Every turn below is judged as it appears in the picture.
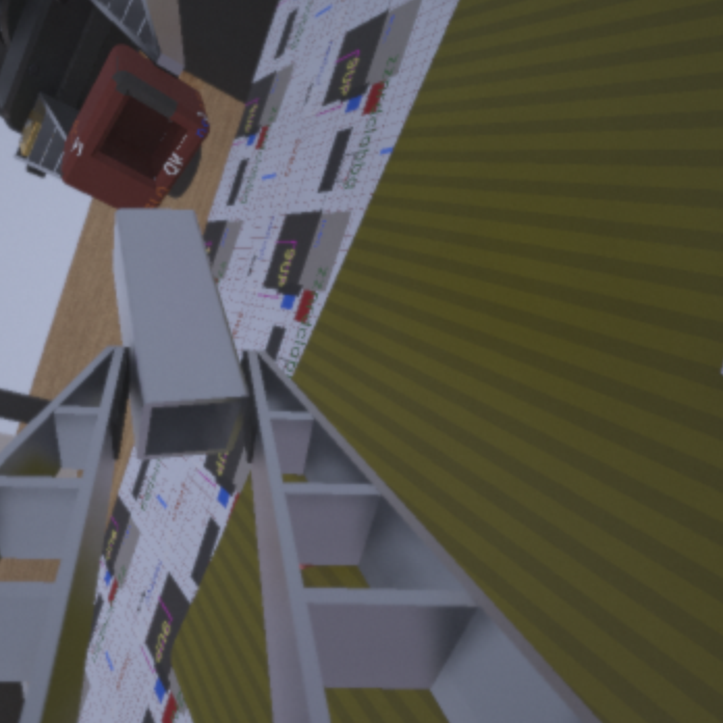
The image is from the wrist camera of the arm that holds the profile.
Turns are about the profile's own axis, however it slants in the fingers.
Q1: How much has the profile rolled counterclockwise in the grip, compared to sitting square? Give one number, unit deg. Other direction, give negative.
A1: -6.5
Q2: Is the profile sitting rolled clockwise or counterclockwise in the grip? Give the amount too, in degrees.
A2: Clockwise, 6.5 degrees
